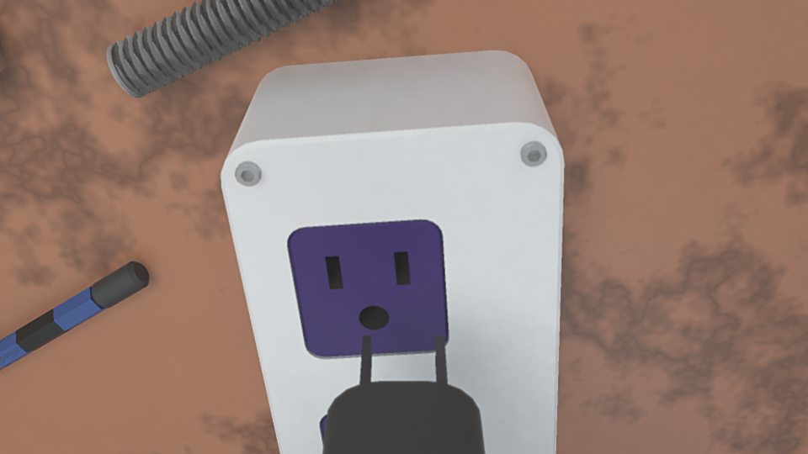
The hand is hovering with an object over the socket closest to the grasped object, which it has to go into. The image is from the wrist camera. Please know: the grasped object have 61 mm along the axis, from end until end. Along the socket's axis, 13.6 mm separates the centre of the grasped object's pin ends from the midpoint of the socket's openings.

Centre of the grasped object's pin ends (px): x=403, y=369
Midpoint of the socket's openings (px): x=370, y=293
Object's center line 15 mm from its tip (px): x=403, y=432
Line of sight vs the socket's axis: 36 deg
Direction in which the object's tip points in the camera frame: [0.00, -0.52, 0.85]
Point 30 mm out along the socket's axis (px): x=364, y=404
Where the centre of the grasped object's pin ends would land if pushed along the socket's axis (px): x=403, y=323
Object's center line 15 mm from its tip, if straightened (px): x=403, y=431
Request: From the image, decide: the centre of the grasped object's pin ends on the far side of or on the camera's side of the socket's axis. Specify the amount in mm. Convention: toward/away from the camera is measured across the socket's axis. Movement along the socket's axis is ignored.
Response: Far side, 7 mm
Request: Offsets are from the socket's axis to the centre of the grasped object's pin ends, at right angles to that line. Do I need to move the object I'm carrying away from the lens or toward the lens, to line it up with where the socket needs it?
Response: I need to move it toward the lens.
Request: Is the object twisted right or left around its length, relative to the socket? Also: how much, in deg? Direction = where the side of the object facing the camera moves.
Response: Right, 4 deg
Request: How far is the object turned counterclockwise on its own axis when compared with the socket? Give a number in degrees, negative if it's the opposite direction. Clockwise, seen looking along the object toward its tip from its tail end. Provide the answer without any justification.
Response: -4
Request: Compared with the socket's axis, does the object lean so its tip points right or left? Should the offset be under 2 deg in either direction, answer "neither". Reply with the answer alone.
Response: neither
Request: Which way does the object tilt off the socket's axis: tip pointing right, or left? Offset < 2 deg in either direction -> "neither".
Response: neither
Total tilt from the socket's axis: 1 deg
